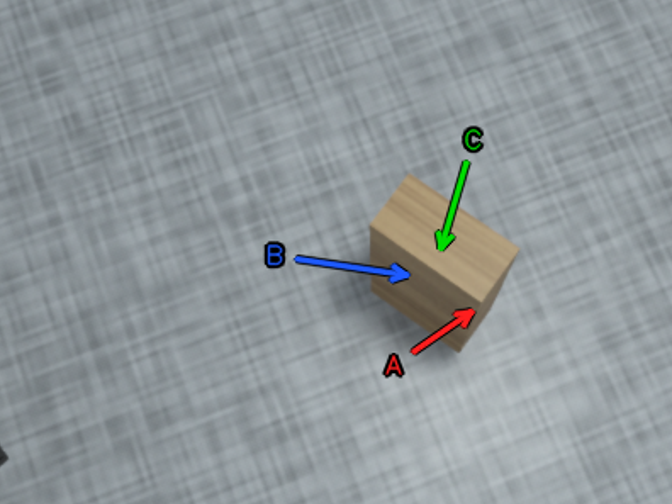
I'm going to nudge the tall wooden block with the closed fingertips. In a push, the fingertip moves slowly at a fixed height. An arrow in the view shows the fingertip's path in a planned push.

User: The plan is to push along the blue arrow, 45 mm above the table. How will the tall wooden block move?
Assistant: It slides along with almost no turn.
